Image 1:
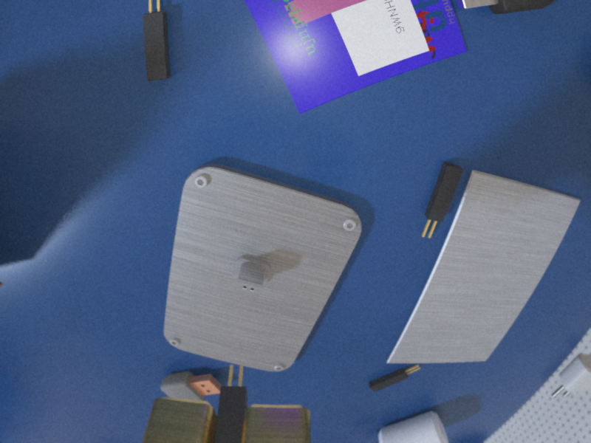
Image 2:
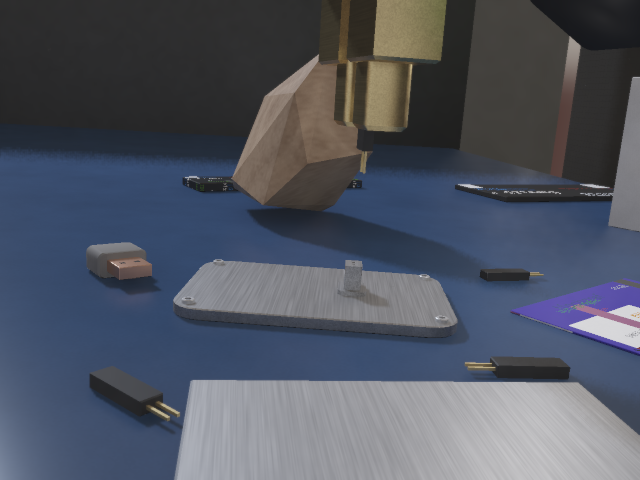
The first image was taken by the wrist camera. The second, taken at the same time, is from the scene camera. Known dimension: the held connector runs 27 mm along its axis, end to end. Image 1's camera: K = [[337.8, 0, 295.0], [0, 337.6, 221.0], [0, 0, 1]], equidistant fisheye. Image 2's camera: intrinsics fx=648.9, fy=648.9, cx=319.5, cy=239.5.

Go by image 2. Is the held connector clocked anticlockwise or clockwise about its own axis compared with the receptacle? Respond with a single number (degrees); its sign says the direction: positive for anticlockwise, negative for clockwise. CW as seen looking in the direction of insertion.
18

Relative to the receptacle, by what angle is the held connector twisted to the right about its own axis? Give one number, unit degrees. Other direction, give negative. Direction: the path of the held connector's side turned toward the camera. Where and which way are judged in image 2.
18

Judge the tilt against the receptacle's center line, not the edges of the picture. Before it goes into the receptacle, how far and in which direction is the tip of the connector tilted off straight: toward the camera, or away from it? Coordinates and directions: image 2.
2° away from the camera

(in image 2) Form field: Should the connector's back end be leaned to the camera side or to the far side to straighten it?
The back end should be leaned 2° to the far side.
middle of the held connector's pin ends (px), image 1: (236, 365)
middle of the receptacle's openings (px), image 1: (248, 288)
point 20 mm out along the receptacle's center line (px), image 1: (241, 334)
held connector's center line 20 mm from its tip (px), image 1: (230, 435)
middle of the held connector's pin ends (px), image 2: (362, 172)
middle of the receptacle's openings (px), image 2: (353, 263)
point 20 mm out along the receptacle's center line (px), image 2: (358, 206)
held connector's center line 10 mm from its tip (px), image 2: (365, 142)
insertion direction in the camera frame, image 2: [-0.06, 0.97, 0.22]
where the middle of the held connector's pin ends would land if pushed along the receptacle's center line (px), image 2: (355, 263)
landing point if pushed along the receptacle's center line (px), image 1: (248, 287)

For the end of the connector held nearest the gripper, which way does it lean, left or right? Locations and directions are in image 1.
right

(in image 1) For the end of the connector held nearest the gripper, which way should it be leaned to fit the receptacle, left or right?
left
